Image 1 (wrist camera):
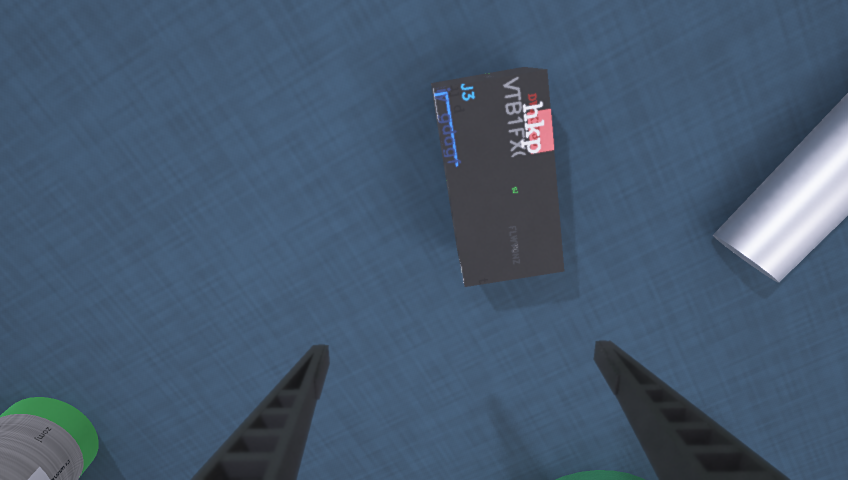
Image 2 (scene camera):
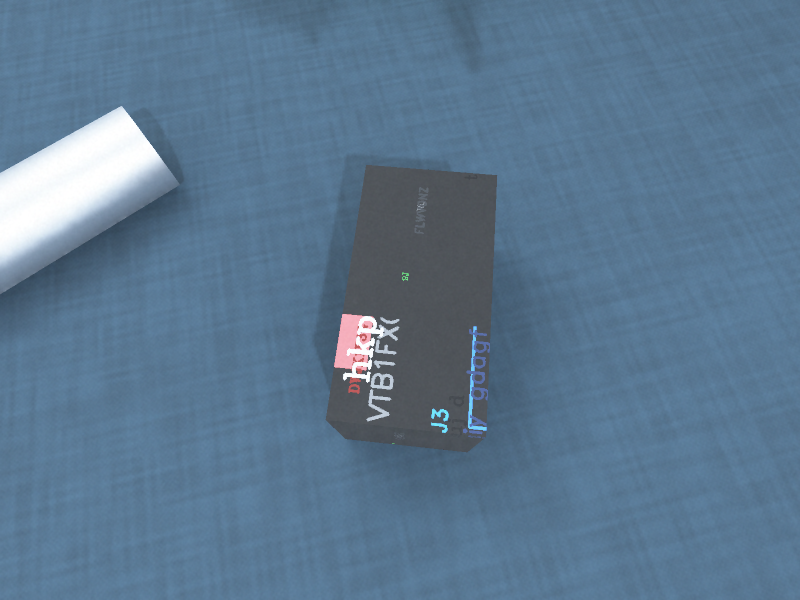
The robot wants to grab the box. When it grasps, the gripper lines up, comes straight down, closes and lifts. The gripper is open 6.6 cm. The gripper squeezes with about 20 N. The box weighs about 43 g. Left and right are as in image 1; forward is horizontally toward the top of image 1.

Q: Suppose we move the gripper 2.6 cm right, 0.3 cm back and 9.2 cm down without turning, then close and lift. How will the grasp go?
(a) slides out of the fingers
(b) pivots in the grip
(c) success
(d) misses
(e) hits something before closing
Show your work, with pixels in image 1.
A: Open fingertips: (428, 241) and (586, 239)
Their height above the table: 4.9 cm
Way in: clear.
Between the pads: nothing. They close 0.2 cm short of it.
Answer: d

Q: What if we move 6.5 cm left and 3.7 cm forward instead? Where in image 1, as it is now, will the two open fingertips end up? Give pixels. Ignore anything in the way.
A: (29, 212) and (325, 209)

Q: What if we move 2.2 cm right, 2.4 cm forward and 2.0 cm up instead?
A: (417, 302) and (749, 297)

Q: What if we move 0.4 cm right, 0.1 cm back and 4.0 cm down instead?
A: (362, 288) and (566, 285)

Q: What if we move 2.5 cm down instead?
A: (342, 308) and (567, 304)
